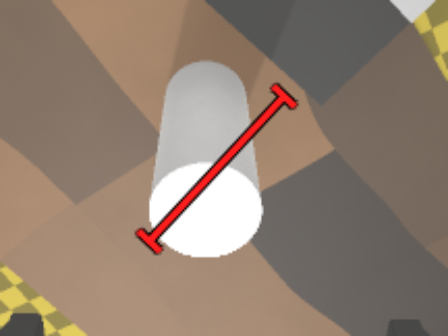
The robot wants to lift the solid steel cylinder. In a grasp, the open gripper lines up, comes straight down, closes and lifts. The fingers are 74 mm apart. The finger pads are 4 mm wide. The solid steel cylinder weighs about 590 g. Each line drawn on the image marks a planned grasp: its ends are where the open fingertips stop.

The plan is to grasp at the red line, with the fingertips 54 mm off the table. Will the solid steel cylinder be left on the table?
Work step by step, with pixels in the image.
Open fingertips: [149, 241] and [284, 96]
Way in: clear.
The fingers overlap it by 31 mm from their tips.
Width at the pads: 33 mm
Once gripped, the pads press on it about 10° from head-on.
Weight: about 590 g
Center of mass: [205, 146], 5 mm horizontally from the middle of where it's gripped
The pads can hold that.
Answer: No.
